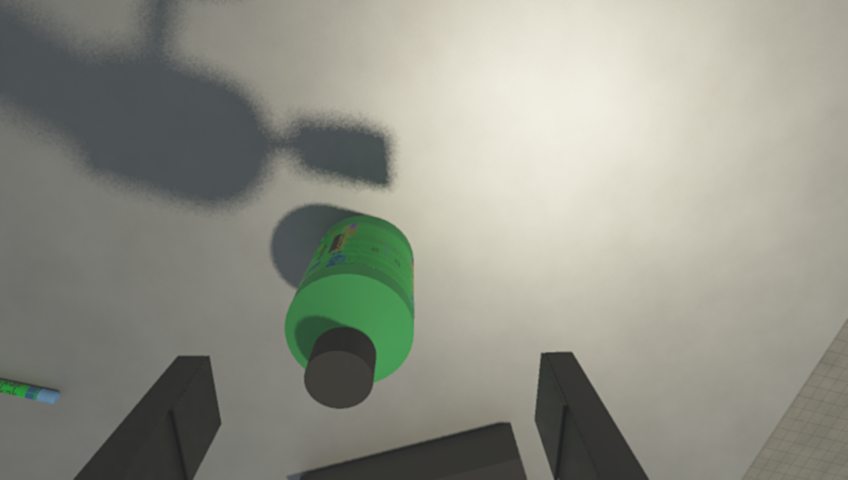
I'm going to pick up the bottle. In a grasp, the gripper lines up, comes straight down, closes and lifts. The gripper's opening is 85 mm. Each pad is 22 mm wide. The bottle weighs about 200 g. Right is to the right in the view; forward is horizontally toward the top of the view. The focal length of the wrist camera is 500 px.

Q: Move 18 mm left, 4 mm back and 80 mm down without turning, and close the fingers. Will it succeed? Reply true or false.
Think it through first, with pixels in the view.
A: Open fingertips: (245, 275) and (450, 274)
Their height above the table: 100 mm
Way in: clear.
Between the pads: nothing. They close 10 mm to the side of it.
Answer: false
